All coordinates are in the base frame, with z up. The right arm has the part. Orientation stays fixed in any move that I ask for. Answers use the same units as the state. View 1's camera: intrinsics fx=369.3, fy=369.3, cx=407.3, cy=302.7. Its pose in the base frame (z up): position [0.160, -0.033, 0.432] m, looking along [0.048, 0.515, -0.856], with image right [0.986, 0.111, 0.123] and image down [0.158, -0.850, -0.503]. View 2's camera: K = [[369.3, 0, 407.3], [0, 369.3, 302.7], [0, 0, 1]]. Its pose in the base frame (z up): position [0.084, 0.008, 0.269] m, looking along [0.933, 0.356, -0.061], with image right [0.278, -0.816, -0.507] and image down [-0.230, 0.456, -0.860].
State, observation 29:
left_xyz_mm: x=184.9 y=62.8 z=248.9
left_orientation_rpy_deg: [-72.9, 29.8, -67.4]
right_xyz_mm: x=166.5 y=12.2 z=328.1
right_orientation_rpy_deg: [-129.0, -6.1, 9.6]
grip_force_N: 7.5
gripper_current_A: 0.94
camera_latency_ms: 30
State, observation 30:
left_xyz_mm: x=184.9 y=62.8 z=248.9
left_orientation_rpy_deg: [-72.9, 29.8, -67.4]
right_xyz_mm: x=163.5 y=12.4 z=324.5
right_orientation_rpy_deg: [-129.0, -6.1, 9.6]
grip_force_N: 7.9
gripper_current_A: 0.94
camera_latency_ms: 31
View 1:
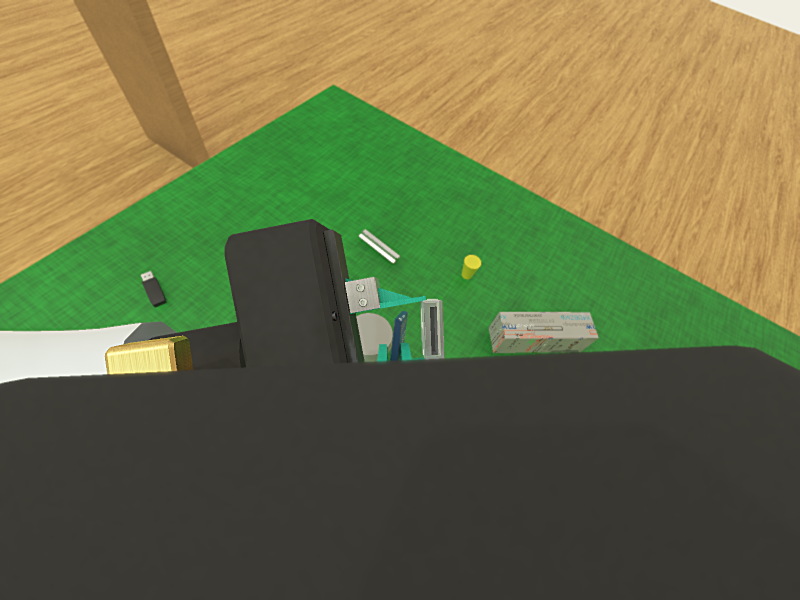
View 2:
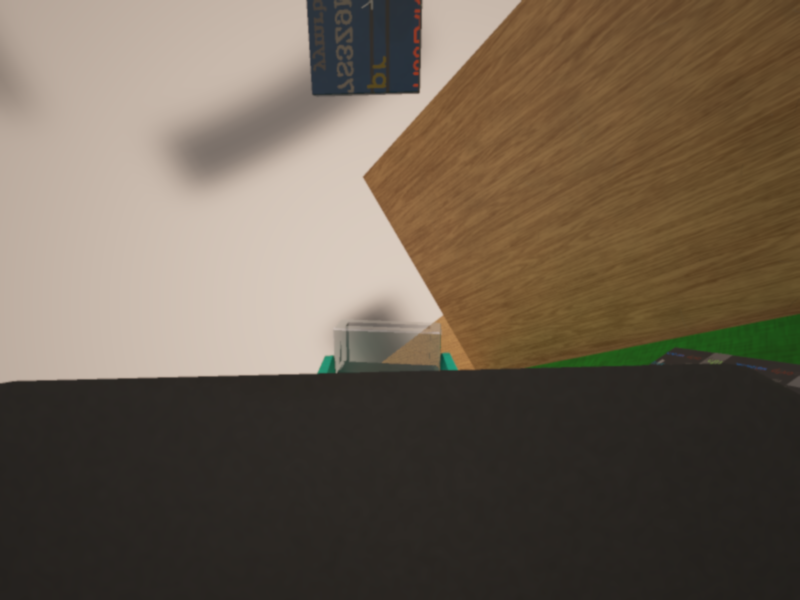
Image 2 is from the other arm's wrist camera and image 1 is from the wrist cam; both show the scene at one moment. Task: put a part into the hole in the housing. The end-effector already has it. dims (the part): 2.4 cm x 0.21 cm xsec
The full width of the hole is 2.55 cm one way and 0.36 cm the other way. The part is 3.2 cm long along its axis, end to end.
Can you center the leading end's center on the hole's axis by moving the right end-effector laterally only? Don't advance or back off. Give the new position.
x=182.4 y=13.4 z=325.1
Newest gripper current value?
0.94 A
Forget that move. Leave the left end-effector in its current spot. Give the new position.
x=184.9 y=62.8 z=248.9
